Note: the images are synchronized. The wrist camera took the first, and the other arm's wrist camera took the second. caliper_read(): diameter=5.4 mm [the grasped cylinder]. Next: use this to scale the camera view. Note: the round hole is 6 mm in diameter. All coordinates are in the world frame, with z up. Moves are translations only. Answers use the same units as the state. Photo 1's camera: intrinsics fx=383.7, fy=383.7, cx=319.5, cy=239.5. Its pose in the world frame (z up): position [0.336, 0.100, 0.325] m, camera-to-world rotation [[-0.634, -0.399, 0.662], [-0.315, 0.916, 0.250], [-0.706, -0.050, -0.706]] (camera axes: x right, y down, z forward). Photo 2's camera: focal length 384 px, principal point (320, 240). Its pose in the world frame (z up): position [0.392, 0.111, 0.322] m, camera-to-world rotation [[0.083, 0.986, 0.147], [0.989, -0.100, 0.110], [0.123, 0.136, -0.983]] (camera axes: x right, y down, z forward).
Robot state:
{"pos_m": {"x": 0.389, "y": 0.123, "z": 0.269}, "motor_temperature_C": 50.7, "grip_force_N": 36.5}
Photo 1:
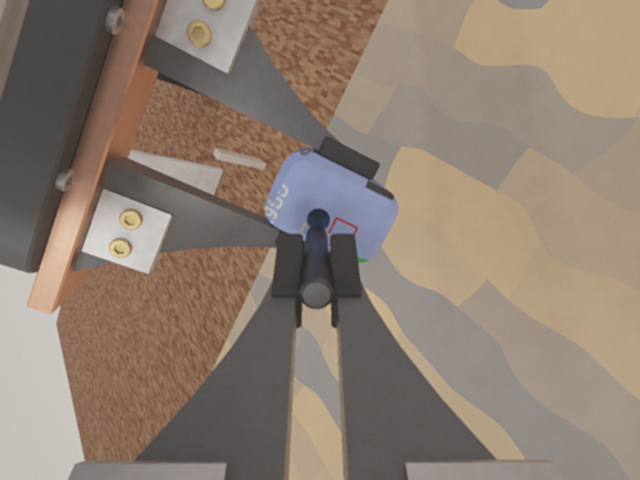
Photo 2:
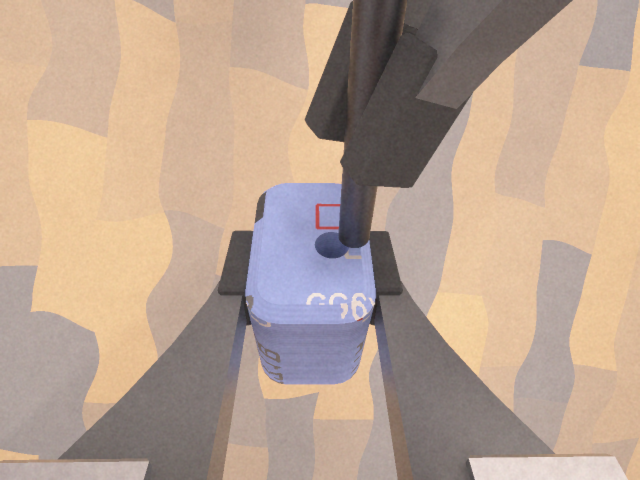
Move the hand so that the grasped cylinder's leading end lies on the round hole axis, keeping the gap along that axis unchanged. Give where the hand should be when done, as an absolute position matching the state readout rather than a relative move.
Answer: {"x": 0.390, "y": 0.119, "z": 0.270}

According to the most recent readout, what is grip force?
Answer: 36.5 N
